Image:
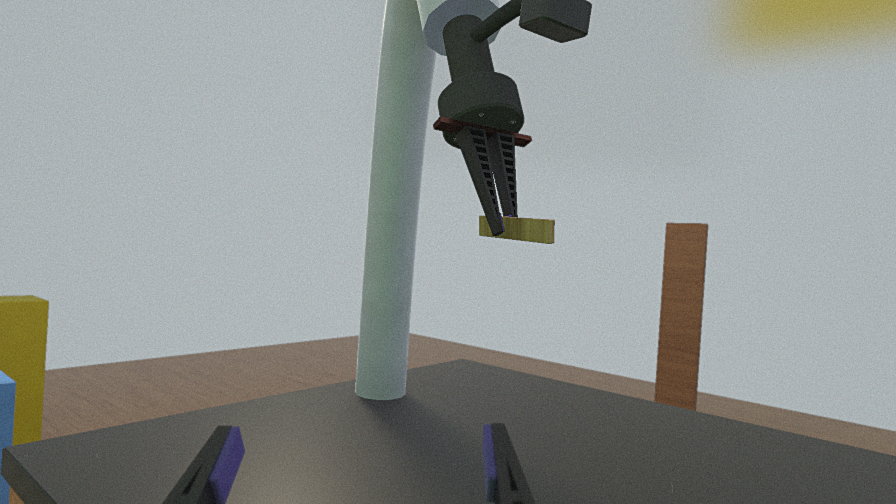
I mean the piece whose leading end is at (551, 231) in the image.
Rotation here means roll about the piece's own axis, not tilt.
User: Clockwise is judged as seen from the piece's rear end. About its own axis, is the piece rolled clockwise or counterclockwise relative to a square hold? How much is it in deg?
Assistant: clockwise, 7°
